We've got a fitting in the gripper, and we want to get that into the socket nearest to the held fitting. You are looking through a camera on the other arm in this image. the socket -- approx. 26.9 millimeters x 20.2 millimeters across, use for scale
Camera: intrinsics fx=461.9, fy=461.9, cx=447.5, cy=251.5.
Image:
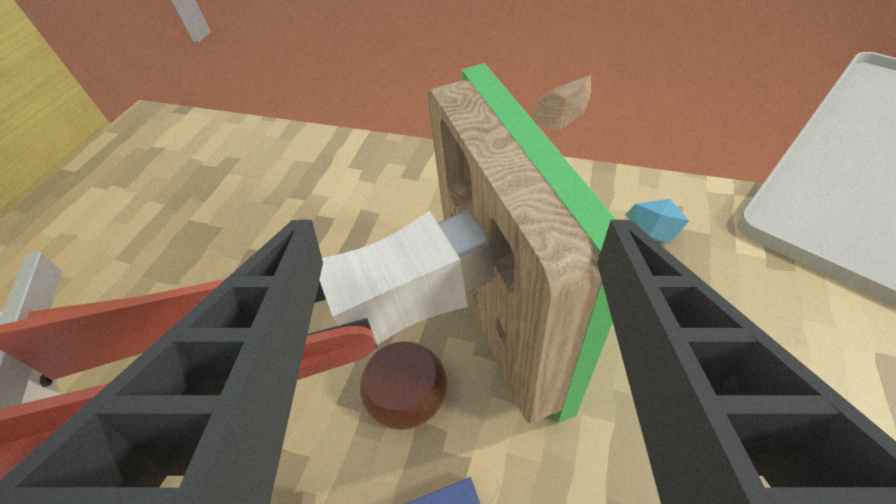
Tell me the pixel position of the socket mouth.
(502, 256)
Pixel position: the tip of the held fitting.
(481, 245)
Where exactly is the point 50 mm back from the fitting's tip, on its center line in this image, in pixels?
(357, 301)
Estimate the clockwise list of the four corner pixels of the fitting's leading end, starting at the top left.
(467, 207), (492, 241), (494, 281), (473, 248)
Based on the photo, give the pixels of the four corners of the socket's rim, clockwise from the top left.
(490, 213), (515, 254), (512, 298), (491, 259)
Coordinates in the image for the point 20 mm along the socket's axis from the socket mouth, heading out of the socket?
(451, 274)
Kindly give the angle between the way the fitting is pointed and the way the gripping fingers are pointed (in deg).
10°
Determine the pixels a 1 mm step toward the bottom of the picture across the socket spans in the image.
2.7
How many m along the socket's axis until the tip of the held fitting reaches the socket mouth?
0.0047 m
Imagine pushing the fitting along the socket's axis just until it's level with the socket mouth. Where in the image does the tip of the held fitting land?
(493, 241)
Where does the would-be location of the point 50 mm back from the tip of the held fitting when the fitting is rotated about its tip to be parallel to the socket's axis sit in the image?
(352, 289)
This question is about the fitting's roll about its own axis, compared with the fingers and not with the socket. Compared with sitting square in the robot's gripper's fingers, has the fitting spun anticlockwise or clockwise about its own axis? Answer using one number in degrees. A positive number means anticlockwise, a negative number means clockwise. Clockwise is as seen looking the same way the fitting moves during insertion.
0
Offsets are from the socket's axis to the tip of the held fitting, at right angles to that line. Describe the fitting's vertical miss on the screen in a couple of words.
Too far up
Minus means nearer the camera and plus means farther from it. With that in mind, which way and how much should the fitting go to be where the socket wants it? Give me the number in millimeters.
-4.7 mm
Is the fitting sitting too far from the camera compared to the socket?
Yes
